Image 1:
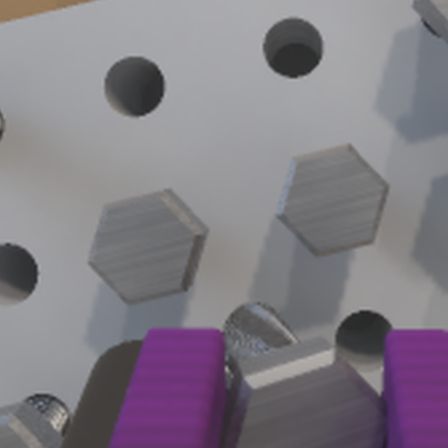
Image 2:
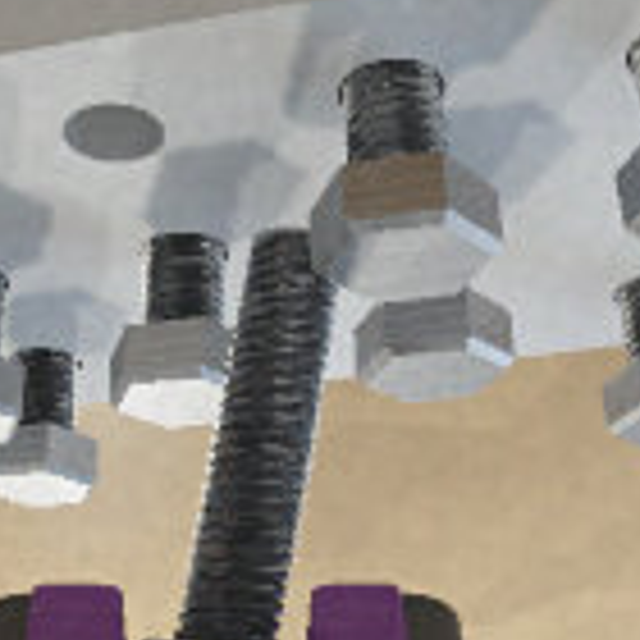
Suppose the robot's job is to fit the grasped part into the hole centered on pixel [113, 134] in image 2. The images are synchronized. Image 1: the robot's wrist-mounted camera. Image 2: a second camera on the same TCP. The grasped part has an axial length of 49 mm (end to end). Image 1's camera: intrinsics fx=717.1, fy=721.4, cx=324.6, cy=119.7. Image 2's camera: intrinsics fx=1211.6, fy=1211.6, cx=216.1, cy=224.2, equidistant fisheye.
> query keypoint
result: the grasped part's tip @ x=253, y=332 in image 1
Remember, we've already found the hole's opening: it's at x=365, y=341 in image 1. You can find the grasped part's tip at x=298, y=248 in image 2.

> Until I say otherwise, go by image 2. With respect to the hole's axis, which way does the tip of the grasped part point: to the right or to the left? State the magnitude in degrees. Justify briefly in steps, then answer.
Tip at x=298, y=248
30 mm back along its center line: x=247, y=531
If it were straight, that would be at x=307, y=534
The difference has a component of 59.8 px to the left
At about 10.87 px/mm, that's 59.8 / 10.87 = 5.5 mm
Its tail end leans asin(5.5 / 30) = 11° that way, so its tip points to the right
So: 11 degrees right

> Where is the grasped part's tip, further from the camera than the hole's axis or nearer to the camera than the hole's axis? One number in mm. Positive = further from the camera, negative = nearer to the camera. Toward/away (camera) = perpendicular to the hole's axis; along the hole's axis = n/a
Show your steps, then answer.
Image 2: tip at x=298, y=248, hole at x=113, y=134
Image 1: tip at x=253, y=332, hole at x=365, y=341
Let g be the gap along the axis, d the offset away from image 2's camera, and s the offset to the right in image 2
s ≈ 19.1 mm
In image 2 it looks 10.6 mm out along the axis: 0.82 g + 0.56 d - 0.05 s = 10.6
In image 1 it looks -6.6 mm out along the axis: 0.26 g - 0.91 d - 0.31 s = -6.6
Solving: g = 11.4 mm, d = 4.0 mm
So: 4.0
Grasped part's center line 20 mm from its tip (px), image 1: x=269, y=365
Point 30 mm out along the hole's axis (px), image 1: x=383, y=399
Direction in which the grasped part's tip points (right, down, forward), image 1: [-0.21, 0.07, 0.98]
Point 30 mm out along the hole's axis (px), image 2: x=100, y=403
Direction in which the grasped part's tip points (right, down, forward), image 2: [0.18, -0.86, 0.47]
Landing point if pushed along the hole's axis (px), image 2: x=294, y=156
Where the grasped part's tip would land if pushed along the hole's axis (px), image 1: x=257, y=316
